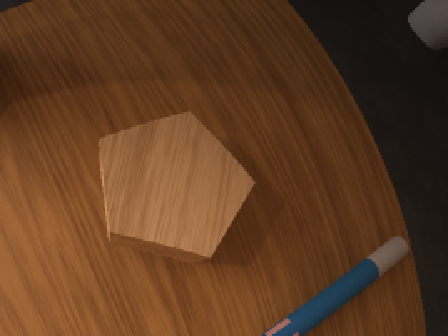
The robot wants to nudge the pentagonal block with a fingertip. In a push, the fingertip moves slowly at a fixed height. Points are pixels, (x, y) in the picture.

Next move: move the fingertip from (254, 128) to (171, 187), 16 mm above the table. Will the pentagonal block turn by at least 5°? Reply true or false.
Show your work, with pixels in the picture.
In the picture, it goes mostly left.
The center of mass is at (168, 190).
The push's line passes through the center of mass.
Pushing left, through the center of mass, slides it with almost no turn.
Answer: false
